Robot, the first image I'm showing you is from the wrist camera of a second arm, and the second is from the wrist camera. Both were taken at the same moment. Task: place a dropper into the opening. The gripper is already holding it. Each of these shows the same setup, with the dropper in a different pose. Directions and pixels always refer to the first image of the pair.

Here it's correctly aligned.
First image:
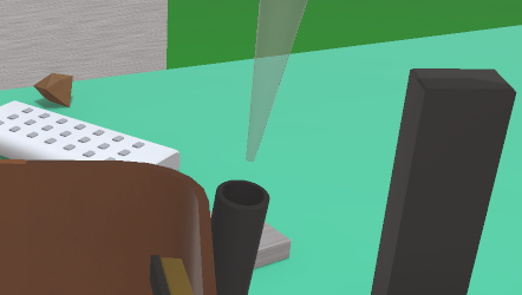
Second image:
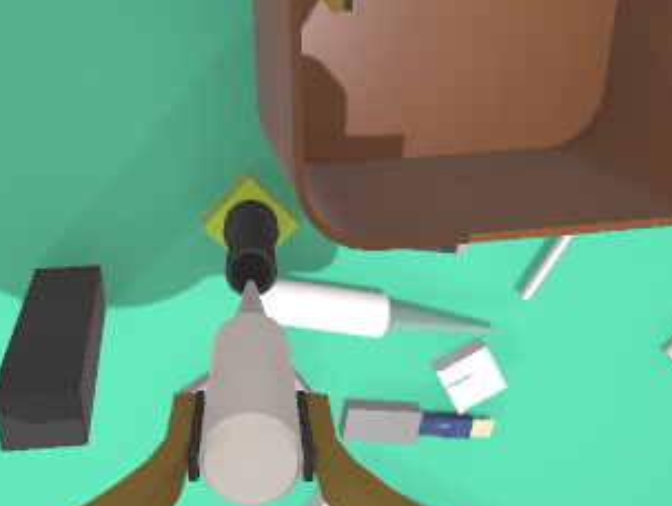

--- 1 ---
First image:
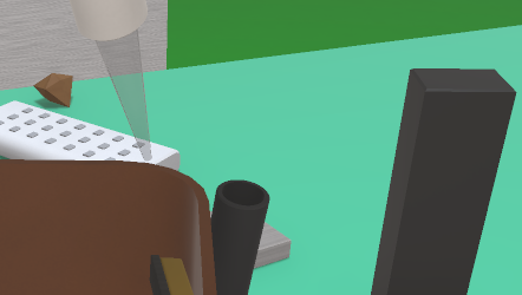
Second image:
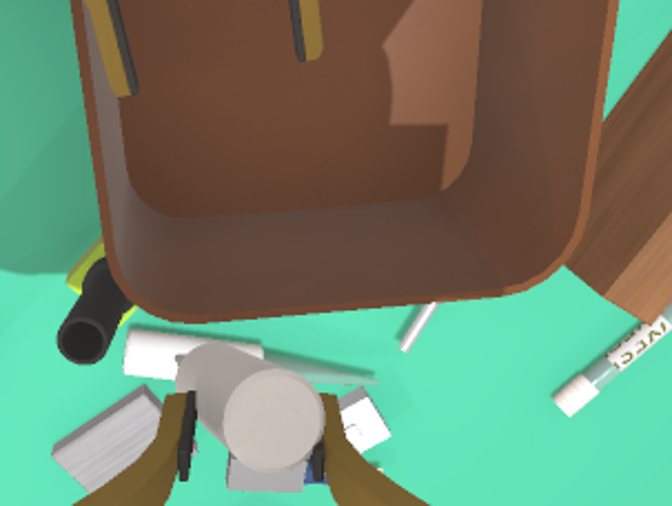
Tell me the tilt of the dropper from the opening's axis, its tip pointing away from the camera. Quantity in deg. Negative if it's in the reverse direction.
+17

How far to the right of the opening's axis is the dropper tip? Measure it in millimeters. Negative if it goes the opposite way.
-26.2

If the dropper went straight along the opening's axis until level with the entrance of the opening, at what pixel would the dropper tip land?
[145, 175]

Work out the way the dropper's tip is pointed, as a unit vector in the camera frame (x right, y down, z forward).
[0.26, 0.64, 0.73]

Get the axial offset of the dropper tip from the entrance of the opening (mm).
5.6 mm

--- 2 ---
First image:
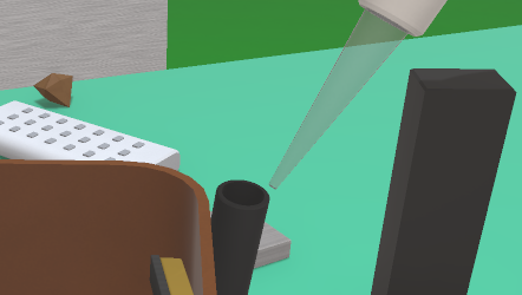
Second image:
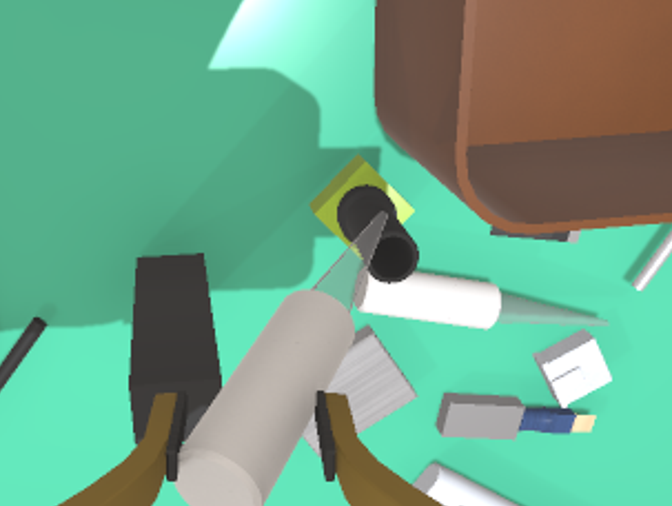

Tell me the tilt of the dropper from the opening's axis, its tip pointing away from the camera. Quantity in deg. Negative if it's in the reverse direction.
-21

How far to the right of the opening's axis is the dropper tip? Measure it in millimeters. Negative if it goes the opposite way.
+6.6

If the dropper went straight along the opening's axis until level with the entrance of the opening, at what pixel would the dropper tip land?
[263, 225]

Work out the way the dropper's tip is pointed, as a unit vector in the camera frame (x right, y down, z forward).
[-0.48, 0.81, 0.33]

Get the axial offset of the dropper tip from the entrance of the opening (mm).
11.8 mm

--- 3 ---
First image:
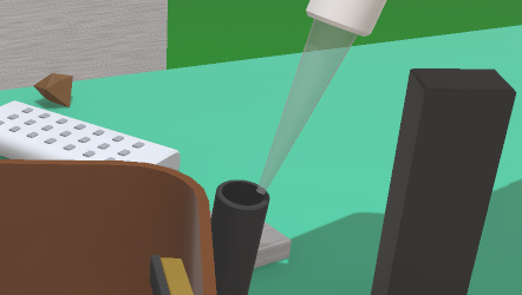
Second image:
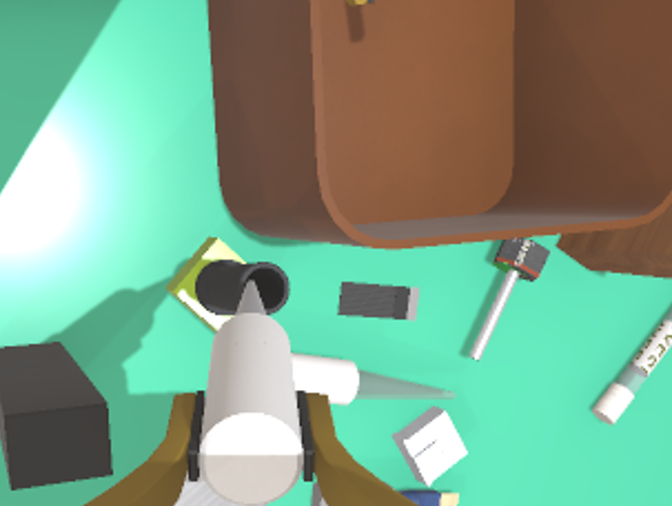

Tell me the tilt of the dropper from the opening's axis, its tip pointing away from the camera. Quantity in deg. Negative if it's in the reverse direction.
-19

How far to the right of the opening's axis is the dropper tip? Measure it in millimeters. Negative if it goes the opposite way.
+4.3

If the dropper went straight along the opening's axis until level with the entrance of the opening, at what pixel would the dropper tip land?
[259, 198]

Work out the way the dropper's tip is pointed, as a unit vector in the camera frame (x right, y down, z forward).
[-0.32, 0.88, 0.34]

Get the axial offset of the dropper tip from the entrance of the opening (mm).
1.9 mm

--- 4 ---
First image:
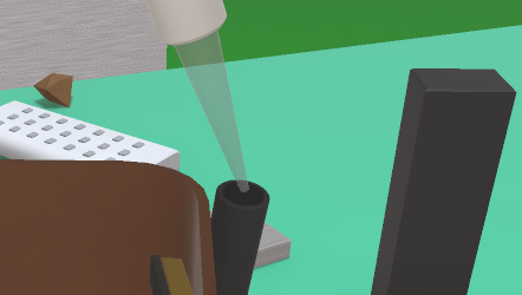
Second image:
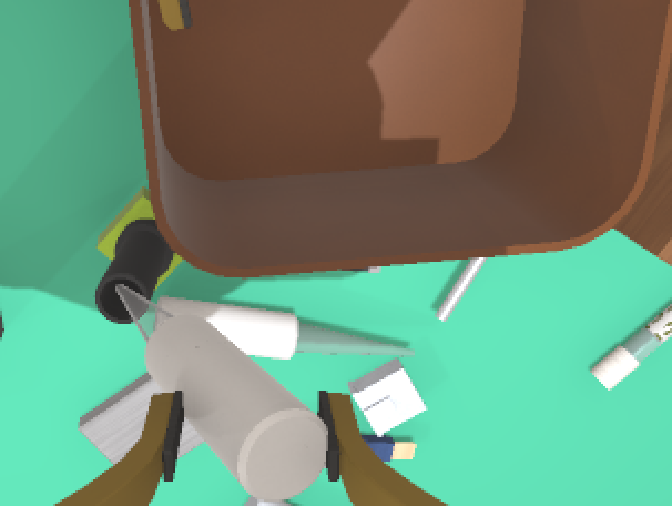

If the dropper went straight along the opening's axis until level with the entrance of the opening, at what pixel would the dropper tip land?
[242, 202]

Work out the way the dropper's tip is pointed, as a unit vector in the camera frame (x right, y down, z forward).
[0.37, 0.80, 0.47]

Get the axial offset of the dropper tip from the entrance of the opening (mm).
4.0 mm

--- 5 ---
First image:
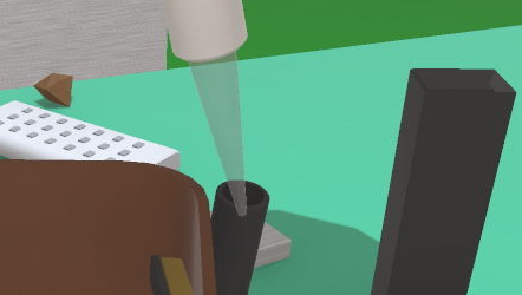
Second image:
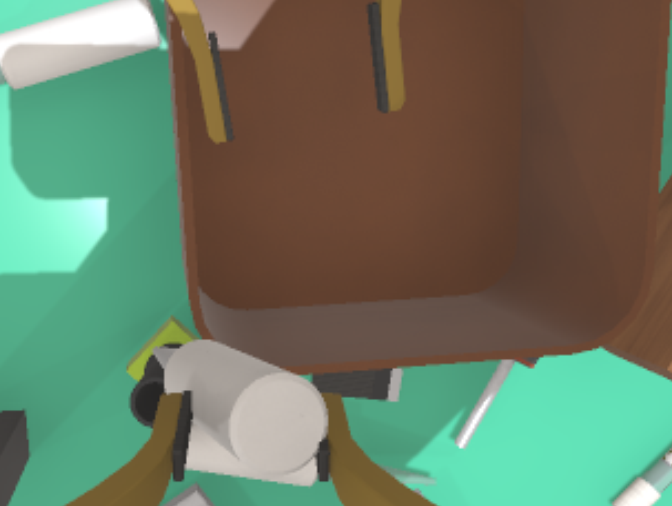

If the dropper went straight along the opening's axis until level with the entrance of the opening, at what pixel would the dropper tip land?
[240, 224]

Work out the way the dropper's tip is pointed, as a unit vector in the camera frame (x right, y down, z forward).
[0.28, 0.81, 0.52]

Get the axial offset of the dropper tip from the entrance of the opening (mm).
3.4 mm
